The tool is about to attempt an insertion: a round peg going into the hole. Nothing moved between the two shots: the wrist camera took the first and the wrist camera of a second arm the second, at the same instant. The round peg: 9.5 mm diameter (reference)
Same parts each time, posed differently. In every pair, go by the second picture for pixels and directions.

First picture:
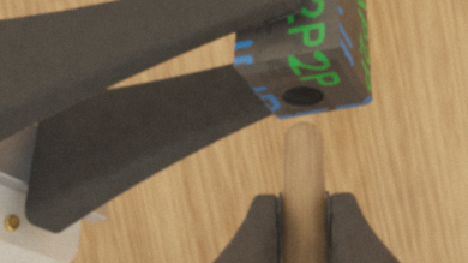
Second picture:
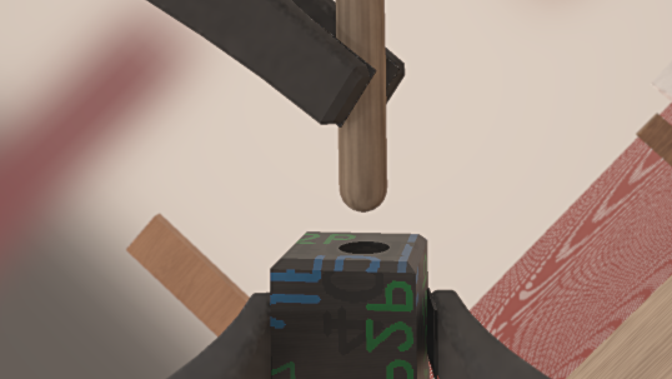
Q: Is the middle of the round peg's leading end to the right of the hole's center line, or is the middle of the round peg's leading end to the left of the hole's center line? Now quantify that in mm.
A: 0.0 mm

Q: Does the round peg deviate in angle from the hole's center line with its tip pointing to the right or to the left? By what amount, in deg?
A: 0°
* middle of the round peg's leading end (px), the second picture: (363, 211)

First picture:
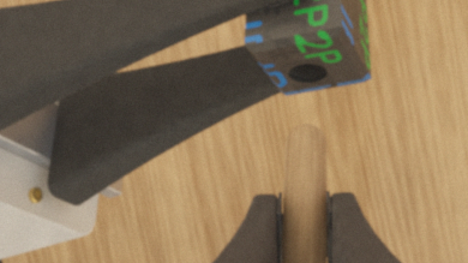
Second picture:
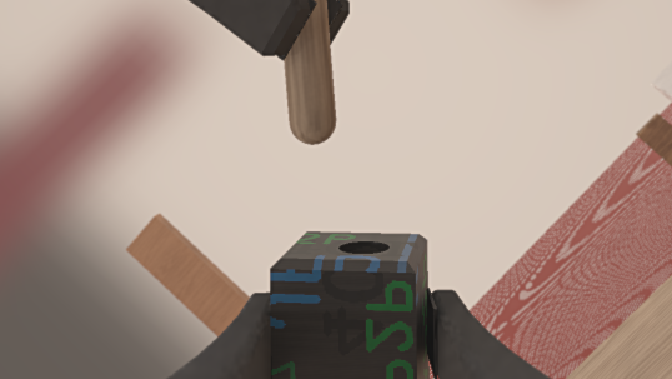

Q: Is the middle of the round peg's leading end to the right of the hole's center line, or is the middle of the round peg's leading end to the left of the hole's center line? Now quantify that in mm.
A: 9.5 mm left

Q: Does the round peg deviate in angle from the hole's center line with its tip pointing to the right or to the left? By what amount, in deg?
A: 4° right
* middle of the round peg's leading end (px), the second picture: (314, 144)

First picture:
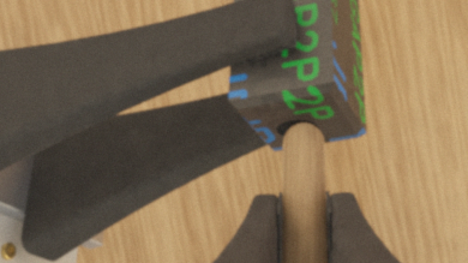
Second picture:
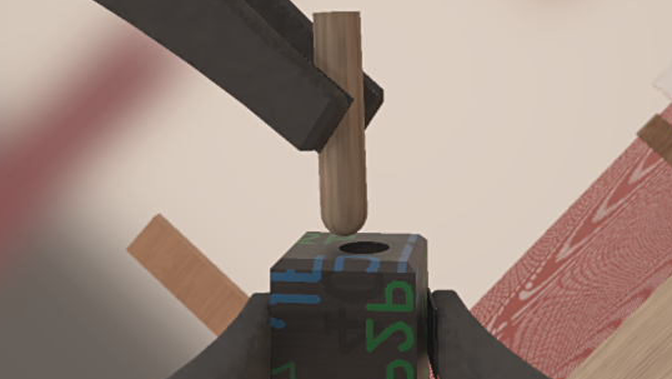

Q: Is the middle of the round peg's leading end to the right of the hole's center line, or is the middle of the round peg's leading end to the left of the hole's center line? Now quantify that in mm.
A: 3.8 mm left

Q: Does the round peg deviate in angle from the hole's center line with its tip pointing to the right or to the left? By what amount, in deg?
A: 1° right
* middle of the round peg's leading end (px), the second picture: (345, 235)
